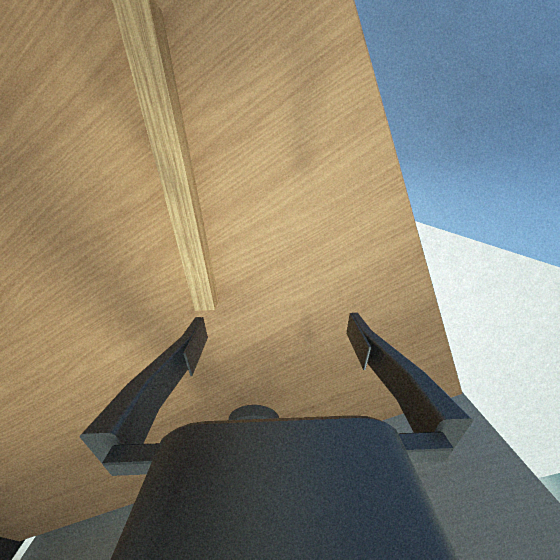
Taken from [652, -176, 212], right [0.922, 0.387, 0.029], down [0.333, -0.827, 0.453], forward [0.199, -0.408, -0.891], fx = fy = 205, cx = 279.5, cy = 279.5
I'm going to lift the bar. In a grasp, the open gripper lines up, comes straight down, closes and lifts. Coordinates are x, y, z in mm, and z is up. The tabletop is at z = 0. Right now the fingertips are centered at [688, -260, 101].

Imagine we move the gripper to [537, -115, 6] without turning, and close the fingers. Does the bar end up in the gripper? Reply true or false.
true

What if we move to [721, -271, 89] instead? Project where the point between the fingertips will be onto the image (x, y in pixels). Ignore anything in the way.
[310, 337]

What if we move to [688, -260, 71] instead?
[276, 301]
